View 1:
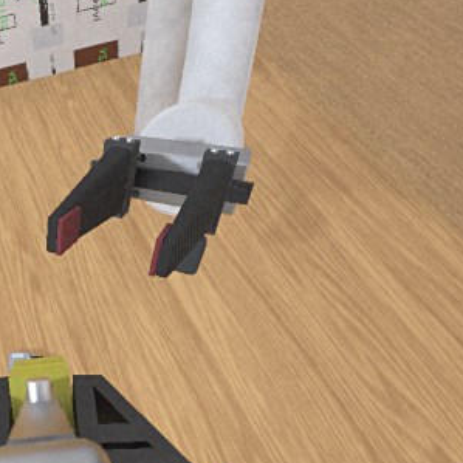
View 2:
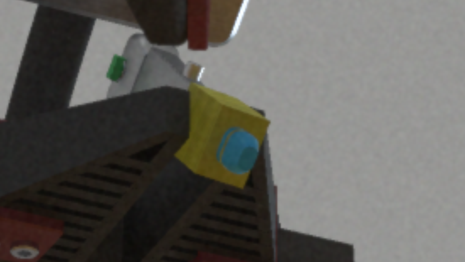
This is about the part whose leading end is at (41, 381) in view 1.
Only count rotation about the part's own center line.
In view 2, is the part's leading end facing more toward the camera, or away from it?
toward
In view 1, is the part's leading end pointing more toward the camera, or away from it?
away
